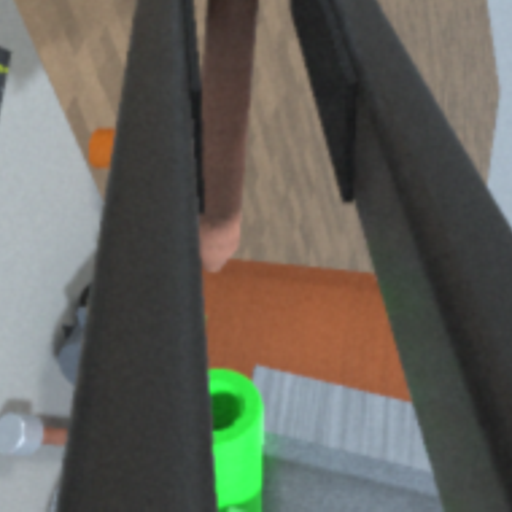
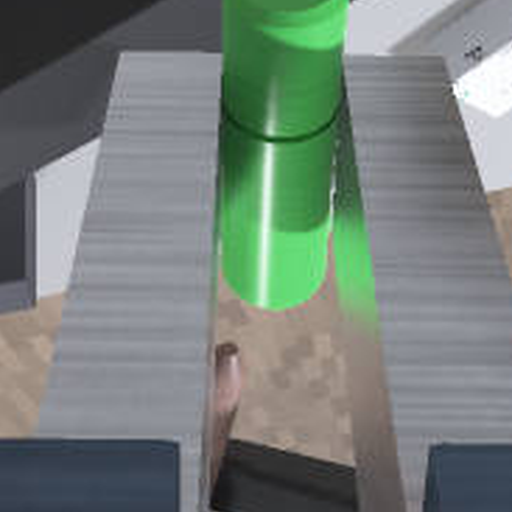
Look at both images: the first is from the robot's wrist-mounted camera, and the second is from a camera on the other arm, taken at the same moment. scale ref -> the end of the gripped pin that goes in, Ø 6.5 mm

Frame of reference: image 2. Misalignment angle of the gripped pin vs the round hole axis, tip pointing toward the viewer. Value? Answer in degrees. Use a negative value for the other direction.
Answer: -2.9
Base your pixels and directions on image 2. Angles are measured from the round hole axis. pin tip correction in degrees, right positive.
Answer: -9.8
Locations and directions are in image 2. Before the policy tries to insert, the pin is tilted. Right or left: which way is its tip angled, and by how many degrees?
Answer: Right, 9.8 degrees
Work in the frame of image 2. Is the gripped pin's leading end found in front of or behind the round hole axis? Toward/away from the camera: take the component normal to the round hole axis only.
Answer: Behind
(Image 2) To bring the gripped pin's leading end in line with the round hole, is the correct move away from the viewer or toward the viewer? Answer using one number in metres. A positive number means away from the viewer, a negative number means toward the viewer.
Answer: -0.001
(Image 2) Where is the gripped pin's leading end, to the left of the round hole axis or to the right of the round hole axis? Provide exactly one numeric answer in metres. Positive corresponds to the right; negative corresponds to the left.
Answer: -0.005
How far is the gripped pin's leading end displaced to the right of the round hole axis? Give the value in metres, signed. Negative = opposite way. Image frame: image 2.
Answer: -0.005
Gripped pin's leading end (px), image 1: (212, 267)
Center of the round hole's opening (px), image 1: (215, 405)
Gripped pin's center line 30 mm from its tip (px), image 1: (228, 59)
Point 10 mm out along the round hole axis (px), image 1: (214, 351)
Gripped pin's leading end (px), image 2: (229, 349)
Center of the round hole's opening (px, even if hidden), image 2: (273, 264)
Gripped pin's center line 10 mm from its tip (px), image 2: (216, 395)
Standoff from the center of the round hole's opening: 0.019 m
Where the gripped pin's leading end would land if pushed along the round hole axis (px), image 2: (230, 254)
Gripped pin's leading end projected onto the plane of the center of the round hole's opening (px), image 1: (214, 373)
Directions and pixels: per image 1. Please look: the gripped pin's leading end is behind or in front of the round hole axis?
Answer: Behind
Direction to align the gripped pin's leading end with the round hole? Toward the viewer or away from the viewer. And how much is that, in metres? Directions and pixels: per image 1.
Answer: Toward, 0.005 m
